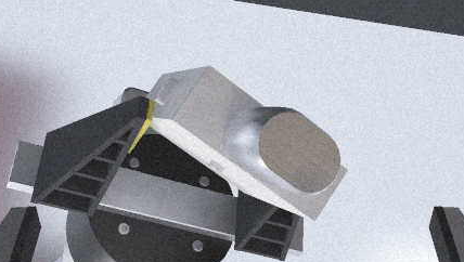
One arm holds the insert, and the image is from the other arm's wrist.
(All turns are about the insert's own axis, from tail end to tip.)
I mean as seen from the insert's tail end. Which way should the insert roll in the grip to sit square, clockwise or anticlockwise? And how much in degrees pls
19° clockwise

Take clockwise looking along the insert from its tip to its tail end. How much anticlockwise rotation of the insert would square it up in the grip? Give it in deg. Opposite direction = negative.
19

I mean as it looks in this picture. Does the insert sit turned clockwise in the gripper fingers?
yes
